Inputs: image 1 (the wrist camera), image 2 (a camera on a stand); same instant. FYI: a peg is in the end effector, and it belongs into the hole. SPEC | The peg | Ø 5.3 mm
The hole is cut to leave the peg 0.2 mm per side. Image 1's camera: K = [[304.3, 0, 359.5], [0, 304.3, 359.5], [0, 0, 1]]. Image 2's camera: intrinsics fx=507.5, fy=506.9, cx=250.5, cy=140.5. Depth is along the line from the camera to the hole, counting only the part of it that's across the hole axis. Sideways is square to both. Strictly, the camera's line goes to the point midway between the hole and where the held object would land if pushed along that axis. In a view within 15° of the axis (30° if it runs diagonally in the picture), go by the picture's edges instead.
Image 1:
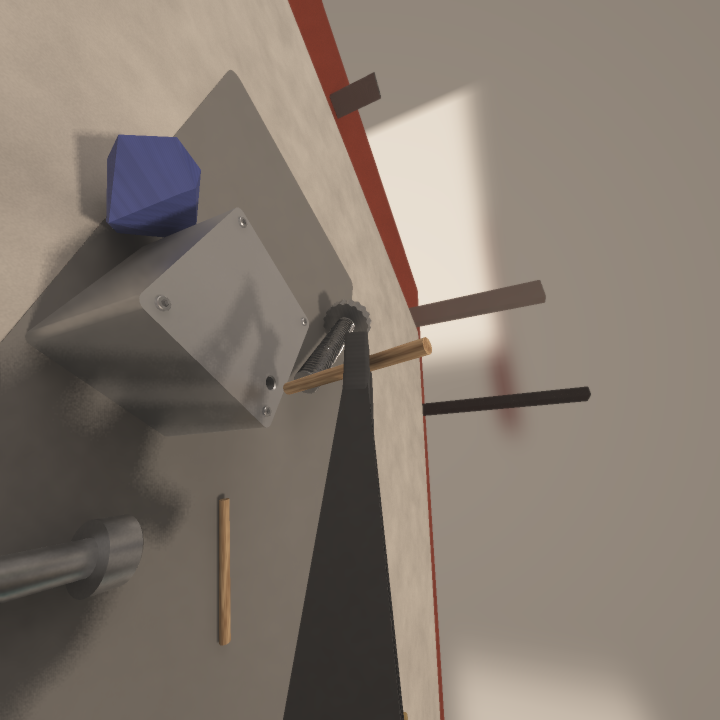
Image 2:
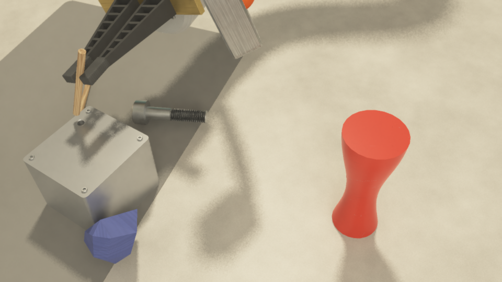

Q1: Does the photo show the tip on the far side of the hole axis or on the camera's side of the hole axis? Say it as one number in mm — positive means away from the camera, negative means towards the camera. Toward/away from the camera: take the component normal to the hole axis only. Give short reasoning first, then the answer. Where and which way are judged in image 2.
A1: Image 2: tip at (76,113), hole at (80,122)
Image 1: tip at (288,388), hole at (271,383)
Let g be the gap along the axis, d the offset away from image 2's camera, and s the offset to the right in image 2
s ≈ -0.4 mm
In image 2 it looks 7.8 mm out along the axis: 0.74 g + 0.68 d = 7.8
In image 1 it looks 3.4 mm across the axis (down is positive): 0.97 d + 0.26 s = 3.4
Solving: g = 7.2 mm, d = 3.6 mm
Answer: 3.6
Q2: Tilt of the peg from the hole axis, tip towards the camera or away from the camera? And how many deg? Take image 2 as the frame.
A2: Away, 11 deg
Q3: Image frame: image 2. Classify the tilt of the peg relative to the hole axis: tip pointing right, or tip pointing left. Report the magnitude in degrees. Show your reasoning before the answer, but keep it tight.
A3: Tip at (76,113)
50 mm back along its center line: (80,68)
If it were straight, that would be at (57,63)
The difference has a component of 19.8 px right
At about 1.46 px/mm, that's 19.8 / 1.46 = 13.6 mm
Its tail end leans asin(13.6 / 50) = 16° that way, so its tip points left
Answer: Left, 16 deg
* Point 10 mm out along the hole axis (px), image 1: (290,380)
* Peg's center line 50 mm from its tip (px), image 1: (381,359)
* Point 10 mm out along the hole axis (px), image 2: (77,113)
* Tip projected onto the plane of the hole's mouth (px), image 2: (78,119)
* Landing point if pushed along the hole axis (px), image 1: (274,390)
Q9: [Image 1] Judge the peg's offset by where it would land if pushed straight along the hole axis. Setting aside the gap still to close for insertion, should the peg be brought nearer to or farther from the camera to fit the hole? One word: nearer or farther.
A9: nearer
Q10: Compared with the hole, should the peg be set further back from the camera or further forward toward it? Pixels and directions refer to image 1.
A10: Further forward
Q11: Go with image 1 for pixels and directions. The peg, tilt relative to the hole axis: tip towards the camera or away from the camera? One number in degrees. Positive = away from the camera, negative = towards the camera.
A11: 18
